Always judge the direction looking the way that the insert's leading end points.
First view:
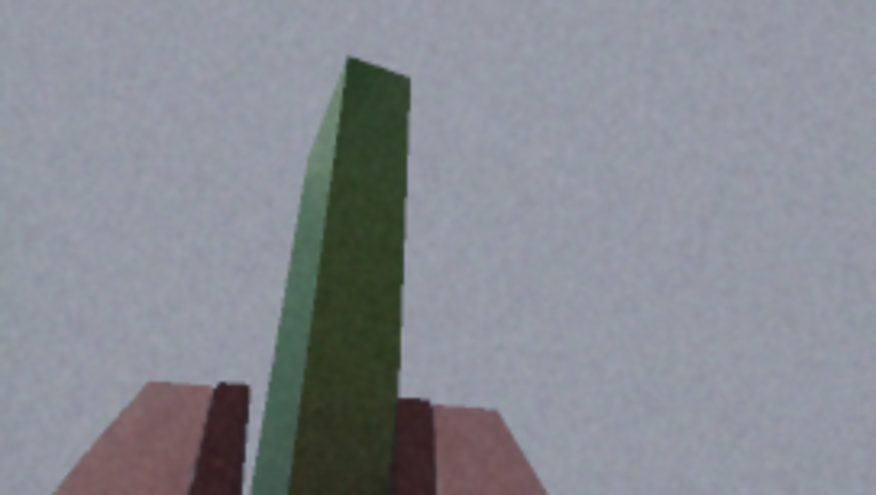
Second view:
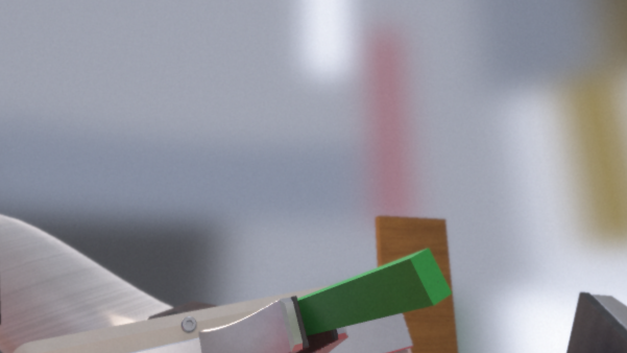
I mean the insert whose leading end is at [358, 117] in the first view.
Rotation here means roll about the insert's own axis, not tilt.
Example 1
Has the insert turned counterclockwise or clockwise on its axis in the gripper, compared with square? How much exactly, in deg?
clockwise, 15.1°
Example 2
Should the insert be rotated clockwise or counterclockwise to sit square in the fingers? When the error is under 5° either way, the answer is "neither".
counterclockwise
